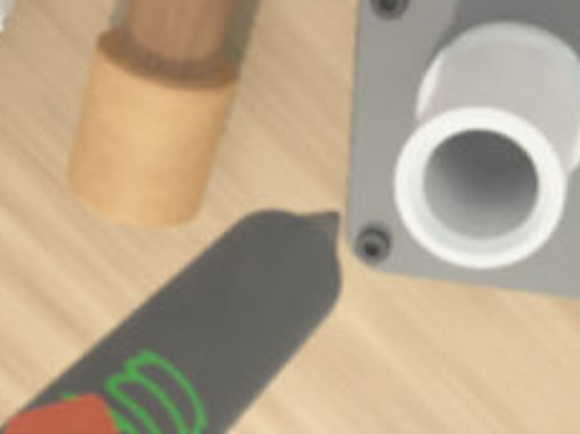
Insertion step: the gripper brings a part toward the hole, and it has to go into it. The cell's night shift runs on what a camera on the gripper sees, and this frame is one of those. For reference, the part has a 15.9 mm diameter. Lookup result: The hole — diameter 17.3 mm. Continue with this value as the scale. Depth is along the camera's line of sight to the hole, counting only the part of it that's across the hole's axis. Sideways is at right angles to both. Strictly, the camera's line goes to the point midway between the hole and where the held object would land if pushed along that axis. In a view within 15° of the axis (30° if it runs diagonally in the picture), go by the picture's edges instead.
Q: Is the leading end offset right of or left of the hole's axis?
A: Left
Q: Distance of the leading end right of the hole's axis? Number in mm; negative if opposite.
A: -16.6
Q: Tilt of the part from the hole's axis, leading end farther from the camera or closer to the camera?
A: Farther
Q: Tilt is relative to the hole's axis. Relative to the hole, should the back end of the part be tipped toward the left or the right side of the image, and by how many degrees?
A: Toward the right side, 7 degrees
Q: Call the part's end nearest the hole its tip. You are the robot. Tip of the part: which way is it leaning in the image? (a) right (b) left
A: a
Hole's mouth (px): (478, 189)
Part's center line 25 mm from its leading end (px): (270, 281)
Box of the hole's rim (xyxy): [419, 132, 538, 244]
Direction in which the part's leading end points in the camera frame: [0.31, -0.41, 0.85]
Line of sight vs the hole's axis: 23 degrees
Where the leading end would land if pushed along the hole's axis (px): (371, 148)
